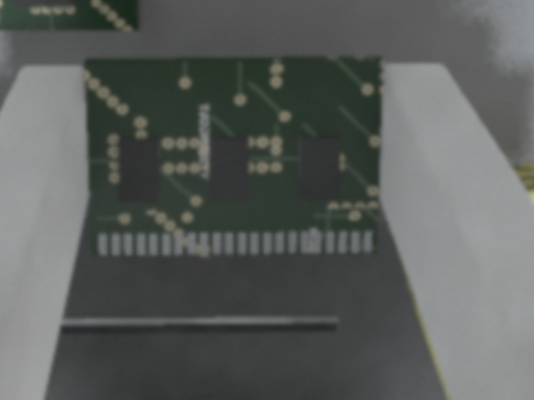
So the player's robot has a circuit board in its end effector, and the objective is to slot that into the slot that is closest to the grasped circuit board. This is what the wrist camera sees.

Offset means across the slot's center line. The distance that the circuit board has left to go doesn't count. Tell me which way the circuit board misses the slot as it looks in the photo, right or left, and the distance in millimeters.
Right, 5.9 millimeters

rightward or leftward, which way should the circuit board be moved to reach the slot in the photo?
leftward

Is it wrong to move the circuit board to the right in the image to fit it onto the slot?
Yes

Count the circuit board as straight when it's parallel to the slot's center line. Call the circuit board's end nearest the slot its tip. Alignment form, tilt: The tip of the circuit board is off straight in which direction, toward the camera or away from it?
The tip is off straight by 5° toward the camera.

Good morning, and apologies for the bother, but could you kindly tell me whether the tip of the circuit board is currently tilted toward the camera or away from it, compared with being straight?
Toward
